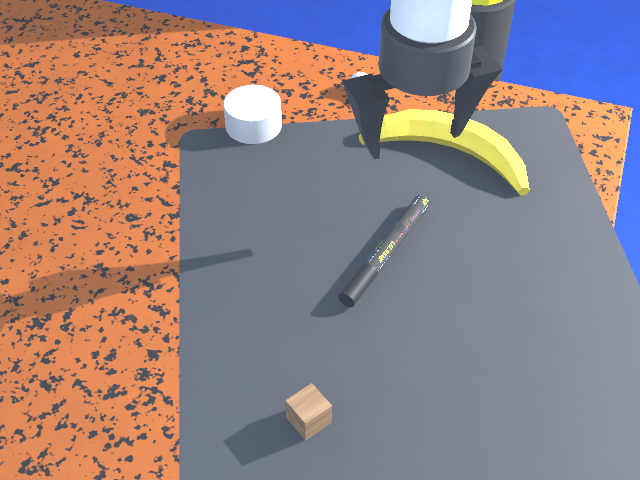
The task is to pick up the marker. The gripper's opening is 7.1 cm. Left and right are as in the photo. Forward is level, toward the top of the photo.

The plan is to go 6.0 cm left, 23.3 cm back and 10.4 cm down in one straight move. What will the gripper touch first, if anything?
The cube
